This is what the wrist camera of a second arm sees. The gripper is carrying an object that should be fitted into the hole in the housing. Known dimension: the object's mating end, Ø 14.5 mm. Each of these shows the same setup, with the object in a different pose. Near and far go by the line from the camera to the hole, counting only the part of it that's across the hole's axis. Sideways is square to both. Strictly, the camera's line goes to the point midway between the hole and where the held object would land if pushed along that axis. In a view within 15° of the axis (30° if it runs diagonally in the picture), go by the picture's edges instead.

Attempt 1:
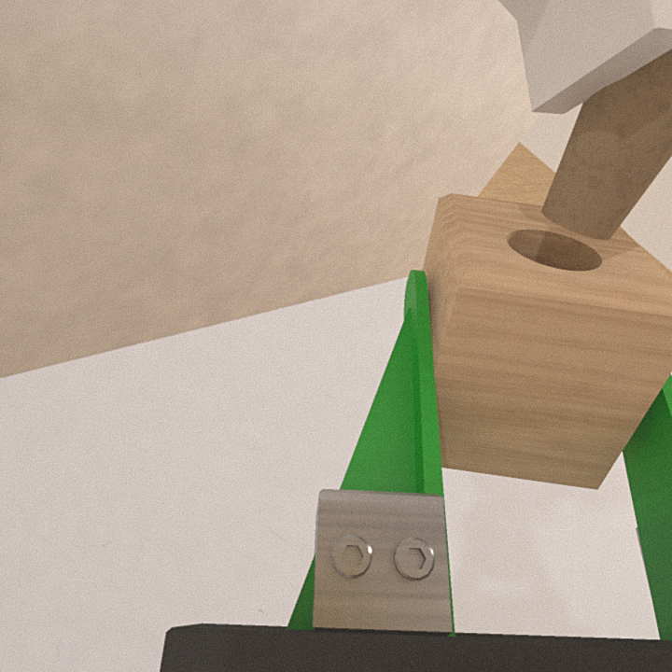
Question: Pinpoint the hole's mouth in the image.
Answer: (553, 248)
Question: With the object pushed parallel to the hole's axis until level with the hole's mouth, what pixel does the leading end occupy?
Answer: (563, 253)

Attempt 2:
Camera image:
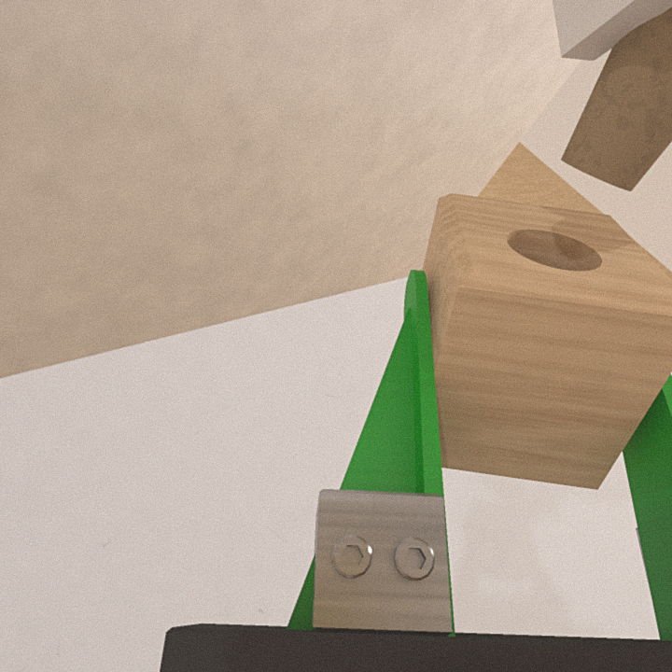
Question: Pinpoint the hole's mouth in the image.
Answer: (553, 248)
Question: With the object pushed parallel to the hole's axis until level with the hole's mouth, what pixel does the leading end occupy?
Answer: (564, 251)

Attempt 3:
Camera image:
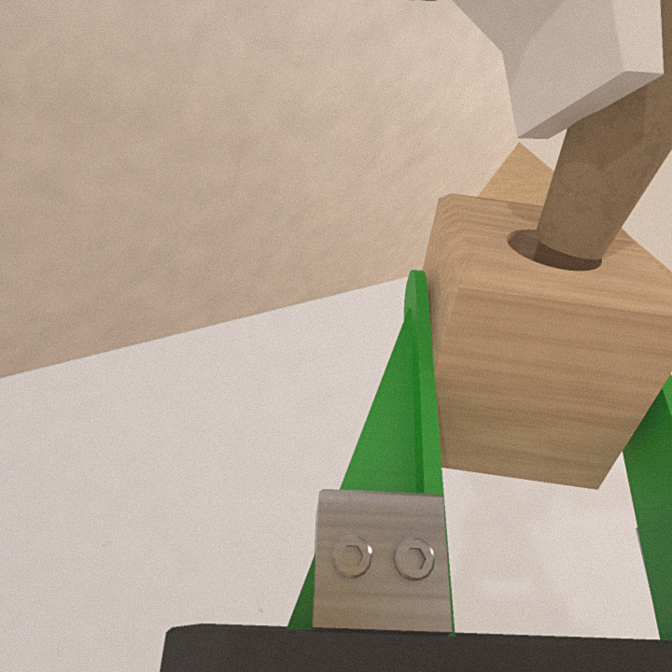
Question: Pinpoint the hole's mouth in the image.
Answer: (553, 248)
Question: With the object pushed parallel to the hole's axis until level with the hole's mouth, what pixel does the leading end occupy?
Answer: (566, 248)

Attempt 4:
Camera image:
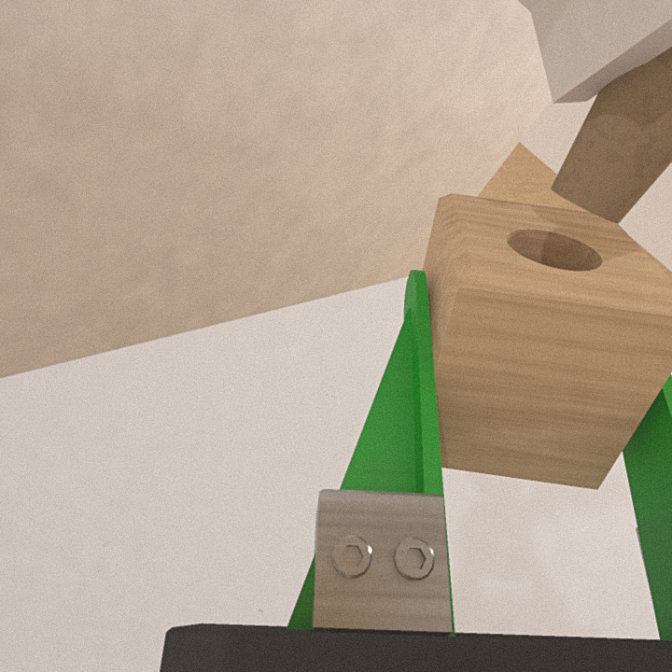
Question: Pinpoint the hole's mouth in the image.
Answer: (553, 248)
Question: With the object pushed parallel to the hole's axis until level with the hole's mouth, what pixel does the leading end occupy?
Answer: (563, 256)

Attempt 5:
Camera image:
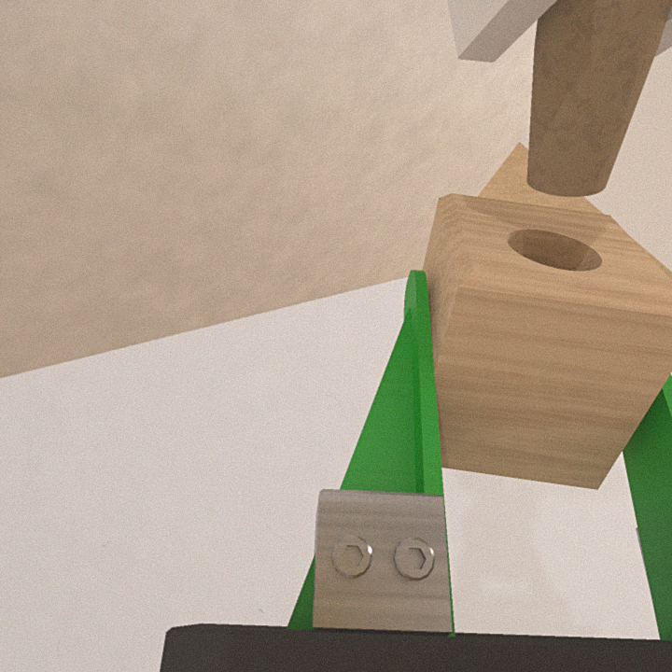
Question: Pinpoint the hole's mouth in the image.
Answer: (553, 248)
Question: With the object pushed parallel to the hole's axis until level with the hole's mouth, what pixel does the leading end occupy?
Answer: (540, 249)

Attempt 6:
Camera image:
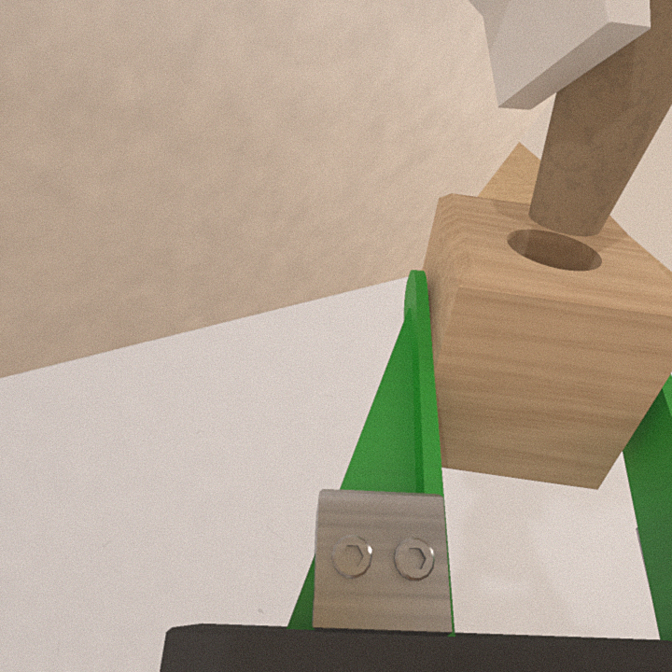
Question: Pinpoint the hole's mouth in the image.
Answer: (553, 248)
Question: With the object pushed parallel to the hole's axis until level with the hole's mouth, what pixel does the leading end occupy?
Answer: (553, 248)

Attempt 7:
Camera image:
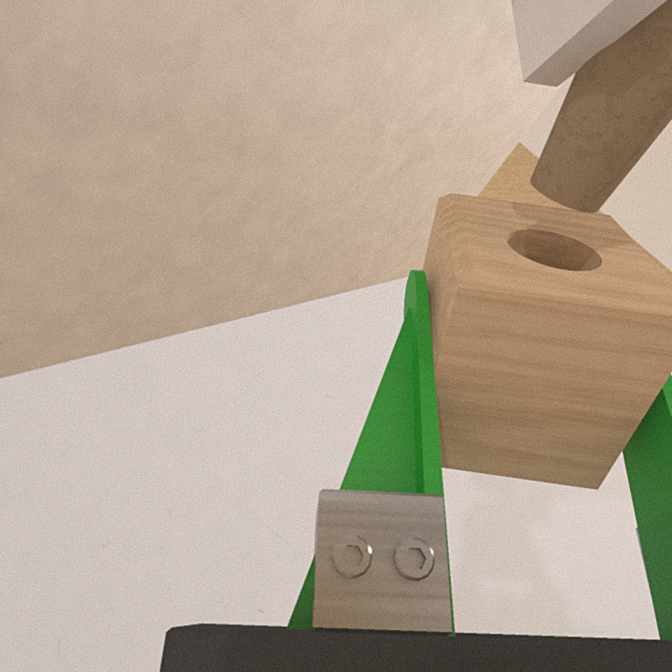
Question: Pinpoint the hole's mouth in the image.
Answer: (553, 248)
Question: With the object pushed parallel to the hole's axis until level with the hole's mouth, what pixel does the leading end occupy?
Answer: (543, 249)

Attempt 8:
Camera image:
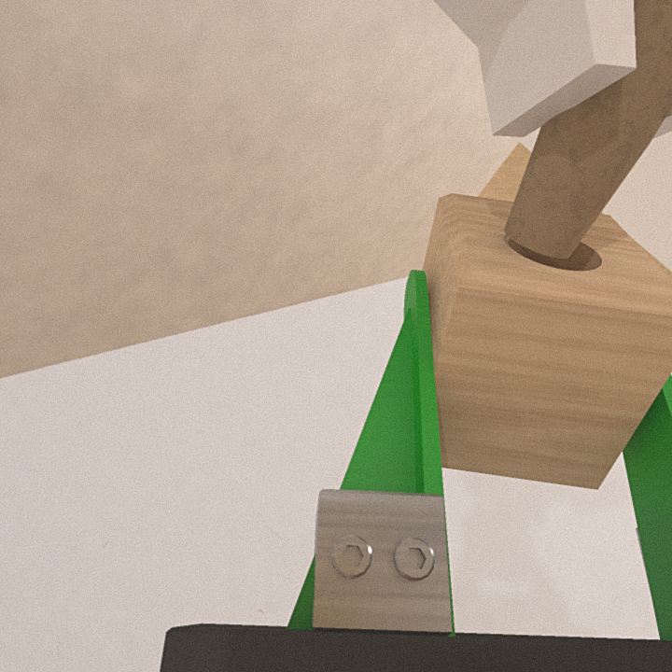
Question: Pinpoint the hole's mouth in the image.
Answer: (553, 248)
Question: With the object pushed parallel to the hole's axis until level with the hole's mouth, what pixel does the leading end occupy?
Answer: (534, 248)
